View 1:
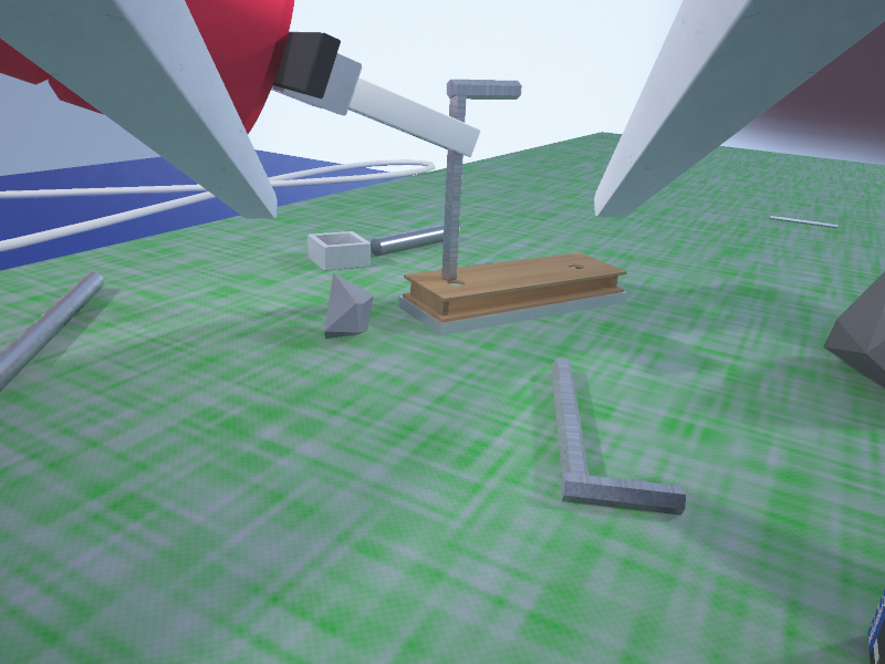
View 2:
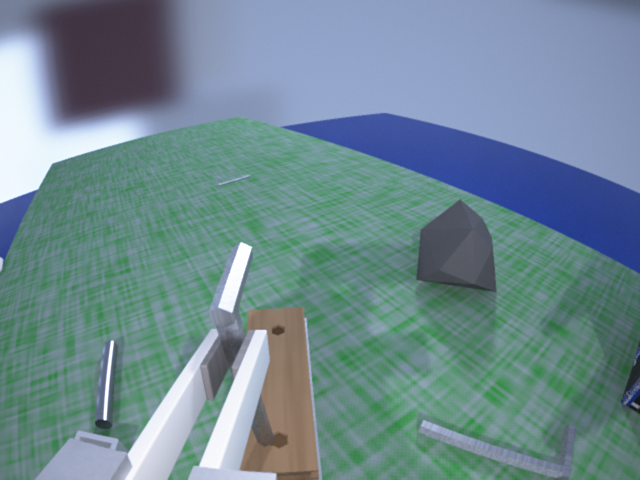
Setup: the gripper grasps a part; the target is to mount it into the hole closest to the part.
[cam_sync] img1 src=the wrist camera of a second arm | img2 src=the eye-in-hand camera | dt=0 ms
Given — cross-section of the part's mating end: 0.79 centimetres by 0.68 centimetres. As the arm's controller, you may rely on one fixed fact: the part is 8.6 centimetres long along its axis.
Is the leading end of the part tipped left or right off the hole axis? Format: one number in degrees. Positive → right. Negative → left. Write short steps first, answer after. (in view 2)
Leading end at (265, 439)
50 mm back along its center line: (244, 376)
If it were straight, that would be at (246, 374)
The difference has a component of 2.1 px left
At about 2.87 px/mm, that's 2.1 / 2.87 = 0.7 mm
Its tail end leans asin(0.7 / 50) = 1° that way, so its leading end points right
Answer: +1
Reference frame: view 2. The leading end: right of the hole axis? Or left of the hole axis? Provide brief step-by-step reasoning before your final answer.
Leading end at (265, 439), hole at (278, 439)
Gap along the axis ≈ 0.2 mm
Pushed straight in, it lands at (265, 440)
Its miss has a component of 12.4 px left
Scale that way ≈ 2.2 px/mm
Offset = 12.4 / 2.2 = 5.6 mm
Answer: Left
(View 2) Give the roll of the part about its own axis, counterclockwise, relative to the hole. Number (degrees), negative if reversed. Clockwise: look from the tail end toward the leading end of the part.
-5
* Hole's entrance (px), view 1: (455, 282)
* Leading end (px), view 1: (449, 278)
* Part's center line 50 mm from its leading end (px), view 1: (454, 168)
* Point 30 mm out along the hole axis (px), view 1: (460, 217)
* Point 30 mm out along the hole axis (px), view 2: (270, 405)
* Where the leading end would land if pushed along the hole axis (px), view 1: (449, 278)
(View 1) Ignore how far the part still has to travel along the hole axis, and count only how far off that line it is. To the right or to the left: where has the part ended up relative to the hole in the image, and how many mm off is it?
To the left, 3.2 mm
